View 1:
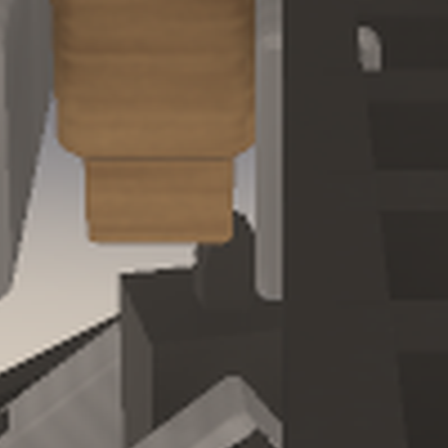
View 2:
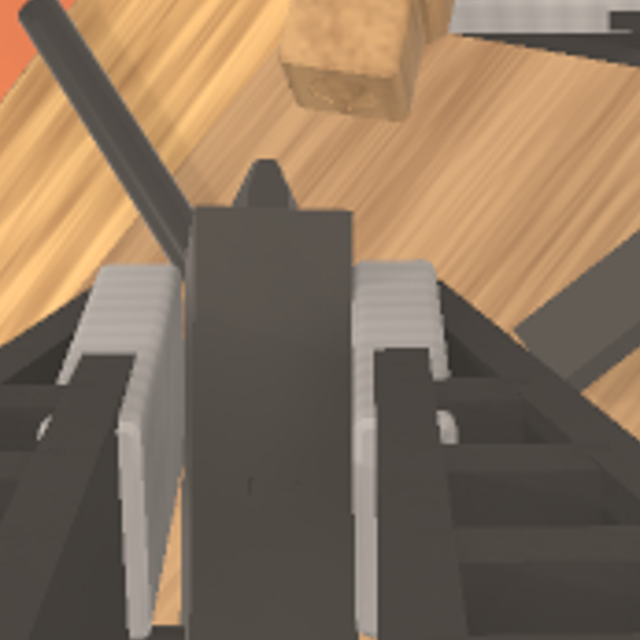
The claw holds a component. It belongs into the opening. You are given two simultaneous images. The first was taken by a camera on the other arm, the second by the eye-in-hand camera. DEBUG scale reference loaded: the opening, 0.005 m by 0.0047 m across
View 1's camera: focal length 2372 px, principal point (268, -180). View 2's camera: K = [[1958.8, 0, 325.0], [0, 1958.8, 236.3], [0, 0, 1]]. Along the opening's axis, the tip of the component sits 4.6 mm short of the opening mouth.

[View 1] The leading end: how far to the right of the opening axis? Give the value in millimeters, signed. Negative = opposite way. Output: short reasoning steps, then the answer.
Leading end at (228, 215), opening at (162, 205)
Gap along the axis ≈ 4.6 mm
Pushed straight in, it lands at (227, 156)
Its miss has a component of 66.3 px to the right
Scale that way ≈ 16.1 px/mm
Offset = 66.3 / 16.1 = 4.1 mm
Answer: 4.1
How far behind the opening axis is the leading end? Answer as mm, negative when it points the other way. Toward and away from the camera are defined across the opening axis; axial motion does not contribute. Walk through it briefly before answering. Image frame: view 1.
View 1: leading end at (228, 215), opening at (162, 205)
View 2: leading end at (265, 162), opening at (343, 93)
Let g be the gap along the axis, d the offset away from view 1's camera, and s the offset to the right in view 1
s ≈ 4.1 mm
In view 1 it looks 0.8 mm out along the axis: 0.81 g - 0.59 d + 0.01 s = 0.8
In view 2 it looks -4.3 mm across the axis (right is positive): -0.98 d + 0.17 s = -4.3
Solving: g = 4.7 mm, d = 5.1 mm
Answer: 5.1
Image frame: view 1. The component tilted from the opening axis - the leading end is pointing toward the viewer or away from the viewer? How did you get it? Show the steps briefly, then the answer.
Leading end at (228, 215)
10 mm back along its center line: (230, 358)
If it were straight, that would be at (229, 339)
The difference has a component of 22.0 px toward the viewer
At about 9.9 px/mm, that's 22.0 / 9.9 = 2.2 mm
Its back end leans asin(2.2 / 10) = 13° that way, so its leading end points away from the viewer
Answer: Away
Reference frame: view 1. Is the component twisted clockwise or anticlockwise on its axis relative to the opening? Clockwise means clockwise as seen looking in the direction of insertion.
Clockwise
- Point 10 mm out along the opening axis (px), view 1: (165, 335)
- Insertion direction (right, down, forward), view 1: [0.00, -0.89, -0.45]
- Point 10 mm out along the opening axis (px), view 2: (312, 226)
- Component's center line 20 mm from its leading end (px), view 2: (265, 436)
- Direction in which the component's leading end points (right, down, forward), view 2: [-0.01, -0.95, 0.32]
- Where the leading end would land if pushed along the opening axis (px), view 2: (279, 104)
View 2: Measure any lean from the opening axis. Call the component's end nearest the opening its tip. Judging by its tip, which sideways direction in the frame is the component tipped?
Left
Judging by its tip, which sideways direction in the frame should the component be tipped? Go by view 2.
Right
